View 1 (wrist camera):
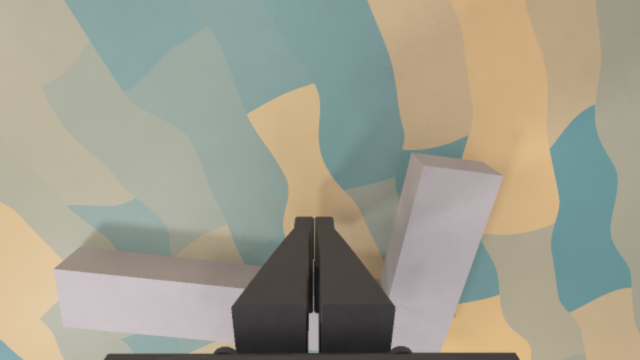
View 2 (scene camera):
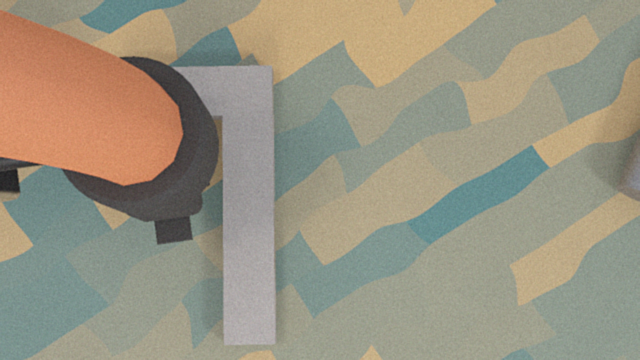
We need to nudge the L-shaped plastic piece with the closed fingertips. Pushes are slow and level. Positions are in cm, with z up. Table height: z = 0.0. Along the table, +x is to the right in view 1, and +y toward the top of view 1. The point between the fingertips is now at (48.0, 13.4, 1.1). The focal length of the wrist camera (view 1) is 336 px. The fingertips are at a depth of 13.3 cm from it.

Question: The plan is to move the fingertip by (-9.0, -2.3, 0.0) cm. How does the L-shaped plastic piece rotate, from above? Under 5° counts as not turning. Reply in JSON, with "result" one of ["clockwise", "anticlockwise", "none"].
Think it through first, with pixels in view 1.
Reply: The push goes from (314, 237) to (97, 287).
In view 1, it goes mostly left.
The center of mass is at (306, 287).
The push's line passes above the center of mass.
Pushing left, above the center of mass, turns it counterclockwise.
Answer: {"result": "anticlockwise"}
